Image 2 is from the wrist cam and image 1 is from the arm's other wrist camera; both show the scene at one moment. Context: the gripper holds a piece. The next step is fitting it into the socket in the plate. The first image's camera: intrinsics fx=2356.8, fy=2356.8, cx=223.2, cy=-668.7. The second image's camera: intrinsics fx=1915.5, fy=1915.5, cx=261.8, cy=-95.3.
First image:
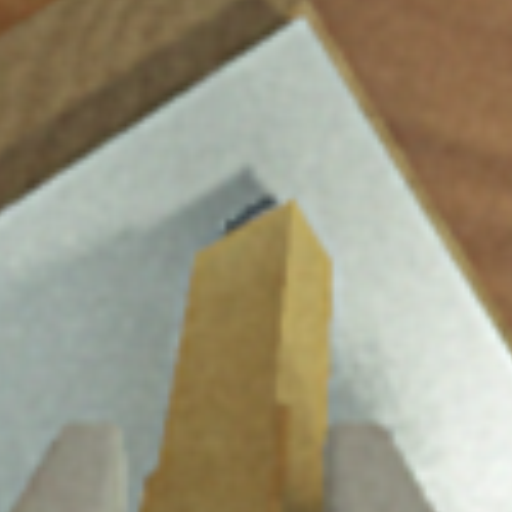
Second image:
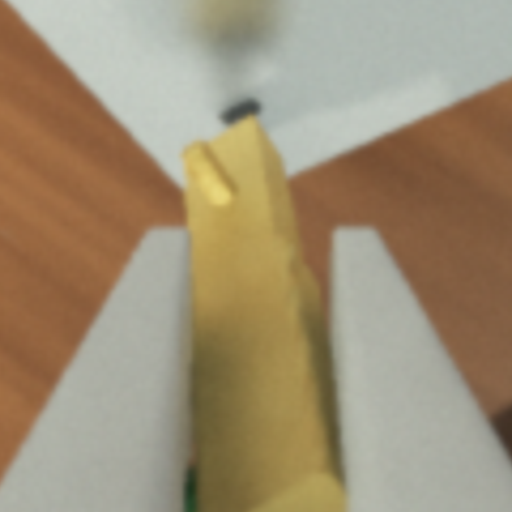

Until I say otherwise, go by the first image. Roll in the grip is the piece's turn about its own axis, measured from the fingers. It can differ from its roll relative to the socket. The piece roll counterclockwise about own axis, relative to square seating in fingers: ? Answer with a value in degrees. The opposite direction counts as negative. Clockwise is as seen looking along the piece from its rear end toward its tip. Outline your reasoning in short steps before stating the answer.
Across its tip, its midline runs from [245, 233] to [291, 206]
Square in the fingers, that would run from [241, 219] to [296, 221]
So it's rolled about 32° counterclockwise
Answer: 32

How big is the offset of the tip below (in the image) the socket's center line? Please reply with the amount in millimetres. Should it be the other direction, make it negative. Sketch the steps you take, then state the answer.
Tip at [268, 220], socket at [253, 223]
Gap along the axis ≈ 2.6 mm
Pushed straight in, it lands at [268, 220]
Its miss has a component of 3.2 px up in the image
Scale that way ≈ 15.46 px/mm
Offset = 3.2 / 15.46 = 0.2 mm
Answer: -0.2

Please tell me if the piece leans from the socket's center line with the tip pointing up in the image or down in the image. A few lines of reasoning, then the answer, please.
Tip at [268, 220]
30 mm back along its center line: [243, 447]
If it were straight, that would be at [271, 221]
The difference has a component of 228.2 px down in the image
At about 19.44 px/mm, that's 228.2 / 19.44 = 11.7 mm
Its rear end leans asin(11.7 / 30) = 23° that way, so its tip points up in the image
Answer: Up

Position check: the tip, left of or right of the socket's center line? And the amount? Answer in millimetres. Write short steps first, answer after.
Tip at [268, 220], socket at [253, 223]
Gap along the axis ≈ 2.6 mm
Pushed straight in, it lands at [268, 220]
Its miss has a component of 15.2 px right
Scale that way ≈ 14.46 px/mm
Offset = 15.2 / 14.46 = 1.1 mm
Answer: 1.1 mm right

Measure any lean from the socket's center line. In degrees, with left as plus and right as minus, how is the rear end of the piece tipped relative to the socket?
+3°

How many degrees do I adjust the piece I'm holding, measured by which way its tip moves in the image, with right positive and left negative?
-3°
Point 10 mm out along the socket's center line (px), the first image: [253, 223]
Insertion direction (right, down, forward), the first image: [0.01, 0.35, 0.94]
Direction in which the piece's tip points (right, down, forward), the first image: [0.07, -0.04, 1.00]
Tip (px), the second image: [229, 133]
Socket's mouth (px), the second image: [240, 112]
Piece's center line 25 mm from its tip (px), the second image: [244, 244]
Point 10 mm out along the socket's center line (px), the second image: [241, 189]
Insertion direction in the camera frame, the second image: [-0.01, -0.61, 0.79]
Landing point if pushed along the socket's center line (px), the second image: [229, 114]

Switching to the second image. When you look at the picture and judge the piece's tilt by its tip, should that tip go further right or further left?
The tip should go further right.

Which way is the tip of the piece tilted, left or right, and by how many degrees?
Left, 3 degrees
